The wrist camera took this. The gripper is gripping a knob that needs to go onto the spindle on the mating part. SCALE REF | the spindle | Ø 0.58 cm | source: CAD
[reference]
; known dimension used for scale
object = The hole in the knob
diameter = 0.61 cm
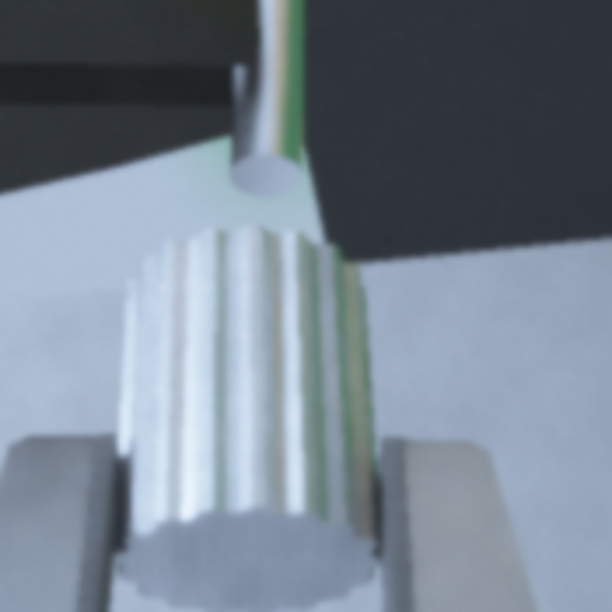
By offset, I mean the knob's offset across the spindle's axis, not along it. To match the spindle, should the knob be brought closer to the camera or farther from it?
Farther

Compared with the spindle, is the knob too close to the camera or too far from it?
Too close

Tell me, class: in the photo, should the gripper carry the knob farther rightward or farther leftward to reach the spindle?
It should carry it farther rightward.

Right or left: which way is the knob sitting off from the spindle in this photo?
left

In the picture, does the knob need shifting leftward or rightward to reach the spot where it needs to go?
It needs shifting rightward.

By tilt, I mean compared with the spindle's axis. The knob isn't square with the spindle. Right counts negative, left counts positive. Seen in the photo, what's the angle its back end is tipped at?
-2°

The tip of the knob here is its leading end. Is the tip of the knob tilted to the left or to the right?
The tip is tilted to the left.

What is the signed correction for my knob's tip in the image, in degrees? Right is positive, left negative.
2°
